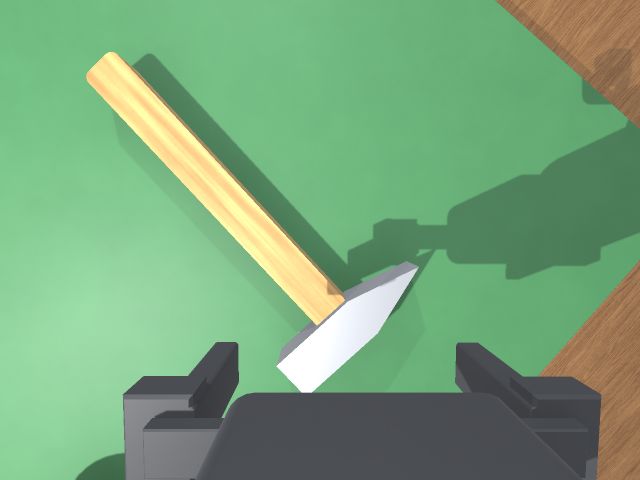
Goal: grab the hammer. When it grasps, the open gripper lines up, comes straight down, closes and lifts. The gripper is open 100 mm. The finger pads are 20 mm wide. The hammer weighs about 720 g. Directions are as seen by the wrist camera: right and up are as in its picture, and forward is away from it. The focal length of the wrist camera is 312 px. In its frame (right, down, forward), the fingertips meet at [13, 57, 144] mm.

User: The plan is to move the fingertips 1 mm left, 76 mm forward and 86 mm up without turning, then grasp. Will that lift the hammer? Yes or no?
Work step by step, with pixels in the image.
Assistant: Open fingertips: [265, 198] and [407, 198]
Their height above the table: 15 mm
Way in: a finger hits the hammer at [248, 209].
Answer: No

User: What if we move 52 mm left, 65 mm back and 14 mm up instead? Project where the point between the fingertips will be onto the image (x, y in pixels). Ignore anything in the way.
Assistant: [162, 407]

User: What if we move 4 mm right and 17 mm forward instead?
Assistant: [351, 350]

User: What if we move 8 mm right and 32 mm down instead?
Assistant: [365, 433]

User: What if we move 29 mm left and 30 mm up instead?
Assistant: [283, 297]

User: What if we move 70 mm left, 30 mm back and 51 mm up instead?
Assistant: [164, 255]

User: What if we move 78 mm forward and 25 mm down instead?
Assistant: [337, 354]
